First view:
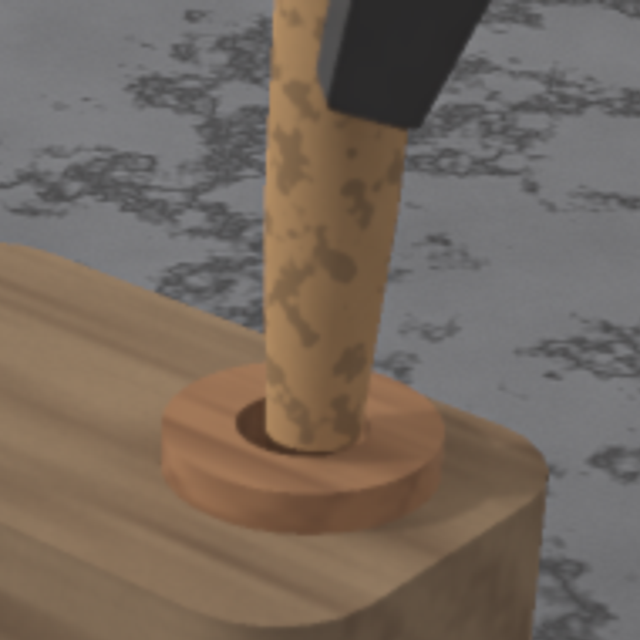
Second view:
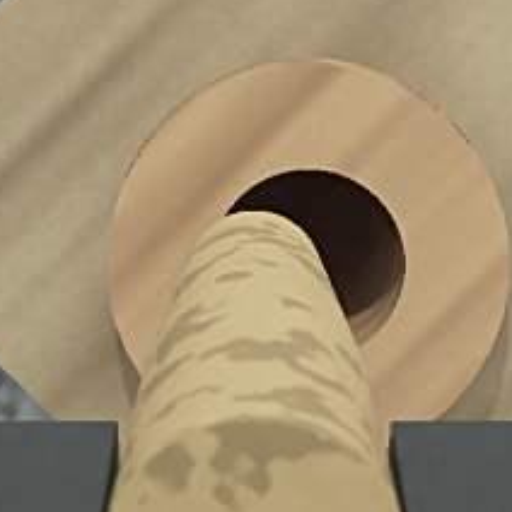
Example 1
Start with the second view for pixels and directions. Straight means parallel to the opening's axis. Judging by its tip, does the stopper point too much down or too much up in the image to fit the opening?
up
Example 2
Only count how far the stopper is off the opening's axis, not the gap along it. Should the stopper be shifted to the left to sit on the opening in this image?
No
